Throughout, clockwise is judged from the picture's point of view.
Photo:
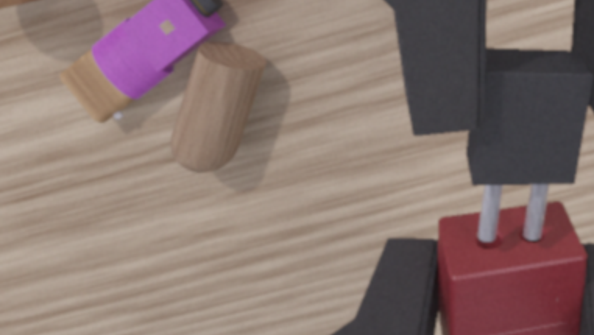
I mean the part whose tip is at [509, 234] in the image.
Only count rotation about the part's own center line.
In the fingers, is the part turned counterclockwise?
No
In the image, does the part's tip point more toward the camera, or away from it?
Away
